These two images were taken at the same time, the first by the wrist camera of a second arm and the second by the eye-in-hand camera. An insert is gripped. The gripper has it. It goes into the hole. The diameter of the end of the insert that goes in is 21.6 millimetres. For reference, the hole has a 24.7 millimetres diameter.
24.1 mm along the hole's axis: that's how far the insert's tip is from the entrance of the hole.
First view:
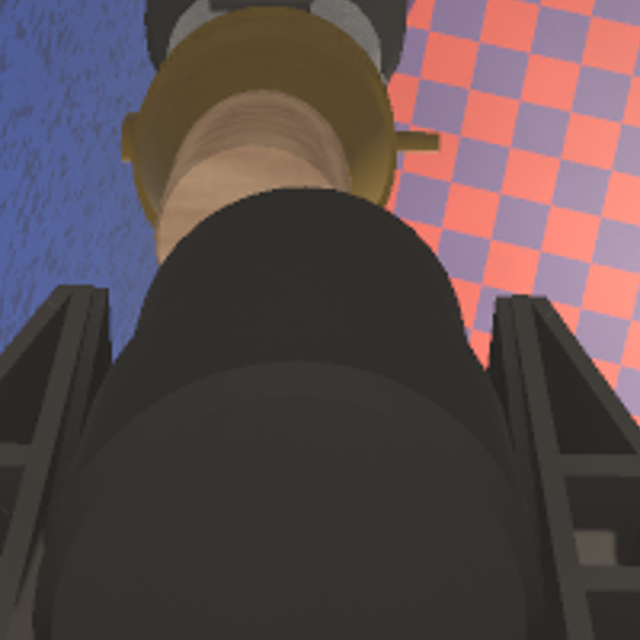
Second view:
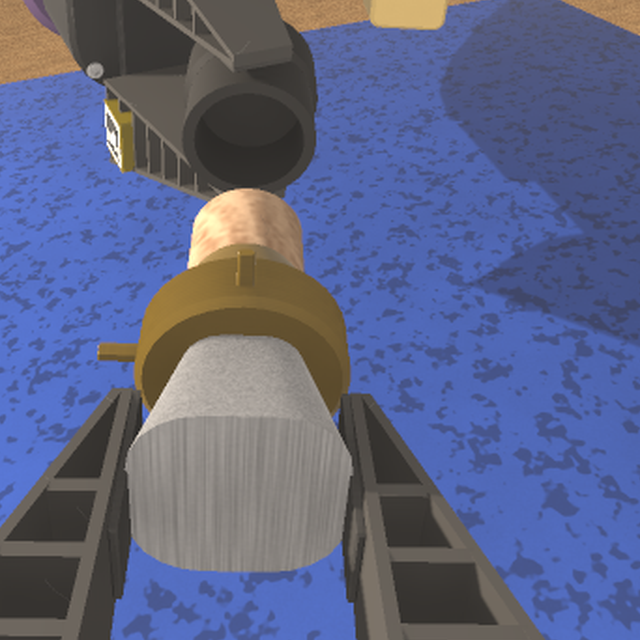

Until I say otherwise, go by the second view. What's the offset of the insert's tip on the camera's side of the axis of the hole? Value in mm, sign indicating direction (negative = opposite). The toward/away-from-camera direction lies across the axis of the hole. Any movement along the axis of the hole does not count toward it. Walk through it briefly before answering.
The second view: tip at (247, 230), hole at (249, 141)
The first view: tip at (253, 241), hole at (300, 353)
Let g be the gap along the axis, d the offset away from the second view's camera, and s the offset to the right in the second view
s ≈ 0.3 mm
In the second view it looks 17.7 mm out along the axis: 0.54 g + 0.84 d = 17.7
In the first view it looks -5.6 mm across the axis (right is positive): -1.0 d - 0.01 s = -5.6
Solving: g = 24.1 mm, d = 5.6 mm
=> -5.6
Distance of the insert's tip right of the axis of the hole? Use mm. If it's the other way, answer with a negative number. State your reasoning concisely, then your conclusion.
Tip at (247, 230), hole at (249, 141)
Gap along the axis ≈ 24.1 mm
Pushed straight in, it lands at (249, 162)
Its miss has a component of 1.1 px right
Scale that way ≈ 4.44 px/mm
Offset = 1.1 / 4.44 = 0.2 mm
=> 0.2
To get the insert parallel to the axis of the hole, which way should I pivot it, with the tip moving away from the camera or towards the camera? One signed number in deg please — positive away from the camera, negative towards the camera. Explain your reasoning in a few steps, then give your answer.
If it were straight, the insert would be seen about 39° from end-on
It's seen about 39° from end-on
Its back end leans 39 - 39 = 0°
=> 0
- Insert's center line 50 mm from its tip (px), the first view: (271, 101)
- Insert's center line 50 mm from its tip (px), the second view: (239, 457)
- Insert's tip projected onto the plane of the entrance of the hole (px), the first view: (238, 350)
